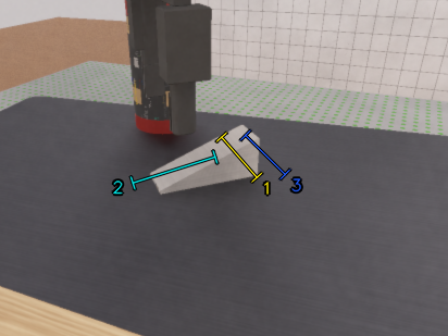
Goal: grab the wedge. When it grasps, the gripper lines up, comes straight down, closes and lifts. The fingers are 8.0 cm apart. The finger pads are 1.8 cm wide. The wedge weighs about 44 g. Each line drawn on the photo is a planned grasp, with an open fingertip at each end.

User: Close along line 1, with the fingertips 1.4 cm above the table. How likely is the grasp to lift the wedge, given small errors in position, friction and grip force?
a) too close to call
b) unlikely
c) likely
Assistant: c
